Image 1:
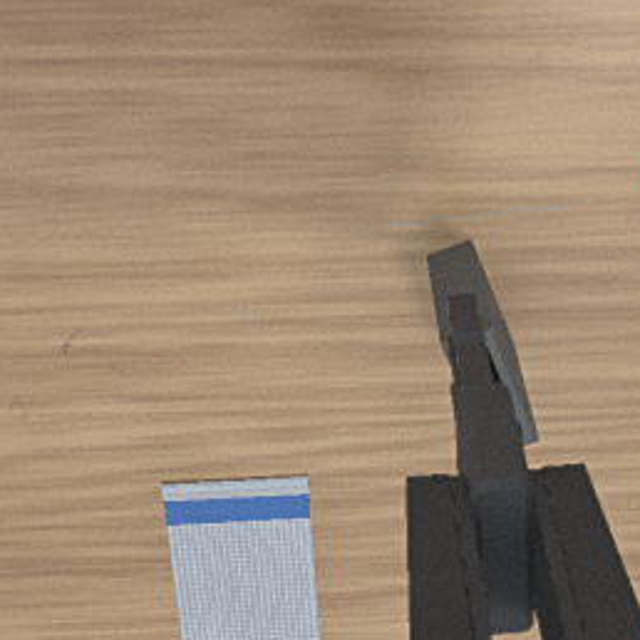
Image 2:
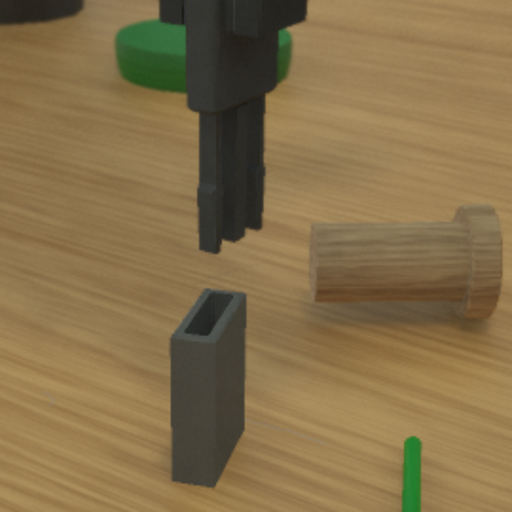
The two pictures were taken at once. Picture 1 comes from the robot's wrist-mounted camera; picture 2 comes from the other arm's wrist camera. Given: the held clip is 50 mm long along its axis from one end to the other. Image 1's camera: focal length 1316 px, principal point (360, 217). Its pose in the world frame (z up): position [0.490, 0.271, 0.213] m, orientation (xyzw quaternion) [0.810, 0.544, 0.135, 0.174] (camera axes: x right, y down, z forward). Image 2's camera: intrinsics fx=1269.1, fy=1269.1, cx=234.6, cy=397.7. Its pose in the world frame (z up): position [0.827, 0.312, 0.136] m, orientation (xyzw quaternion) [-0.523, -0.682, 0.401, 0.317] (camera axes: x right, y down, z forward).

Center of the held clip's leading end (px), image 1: (462, 344)
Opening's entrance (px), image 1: (491, 395)
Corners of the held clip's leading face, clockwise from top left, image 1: (446, 295), (474, 293), (477, 391), (450, 393)
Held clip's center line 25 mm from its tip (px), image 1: (480, 440)
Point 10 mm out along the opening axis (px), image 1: (499, 430)
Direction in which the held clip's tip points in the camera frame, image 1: [-0.03, -0.43, 0.90]
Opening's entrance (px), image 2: (209, 313)
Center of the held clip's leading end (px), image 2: (231, 238)
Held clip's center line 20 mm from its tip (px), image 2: (232, 142)
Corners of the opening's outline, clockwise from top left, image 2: (211, 291), (235, 294), (208, 336), (182, 333)
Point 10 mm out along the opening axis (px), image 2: (209, 265)
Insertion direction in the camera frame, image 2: [-0.01, 0.88, 0.48]
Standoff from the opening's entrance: 9.2 mm
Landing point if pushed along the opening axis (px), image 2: (230, 281)
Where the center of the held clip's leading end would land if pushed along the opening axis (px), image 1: (456, 314)
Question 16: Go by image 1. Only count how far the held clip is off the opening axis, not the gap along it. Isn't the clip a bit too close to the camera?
Yes
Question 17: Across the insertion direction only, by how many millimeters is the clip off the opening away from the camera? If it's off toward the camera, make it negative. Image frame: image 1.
-16.2 mm
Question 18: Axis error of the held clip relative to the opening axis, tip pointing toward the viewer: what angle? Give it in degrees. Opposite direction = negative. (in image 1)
0
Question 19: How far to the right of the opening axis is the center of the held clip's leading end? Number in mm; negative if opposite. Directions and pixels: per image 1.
-2.9
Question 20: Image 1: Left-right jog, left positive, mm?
-2.9 mm
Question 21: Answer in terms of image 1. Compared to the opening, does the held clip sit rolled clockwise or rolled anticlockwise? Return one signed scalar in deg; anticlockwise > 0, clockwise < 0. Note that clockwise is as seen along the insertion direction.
-18
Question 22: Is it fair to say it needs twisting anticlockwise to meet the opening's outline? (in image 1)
Yes
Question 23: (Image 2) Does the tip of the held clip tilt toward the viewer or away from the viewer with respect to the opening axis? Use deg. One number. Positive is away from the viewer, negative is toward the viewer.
0
